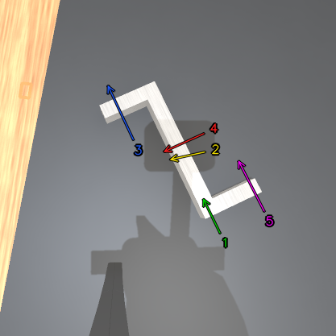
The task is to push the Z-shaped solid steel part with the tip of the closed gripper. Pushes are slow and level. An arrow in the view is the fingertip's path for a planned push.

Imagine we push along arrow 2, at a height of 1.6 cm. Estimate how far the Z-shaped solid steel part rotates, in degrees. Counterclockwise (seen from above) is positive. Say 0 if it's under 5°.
-13
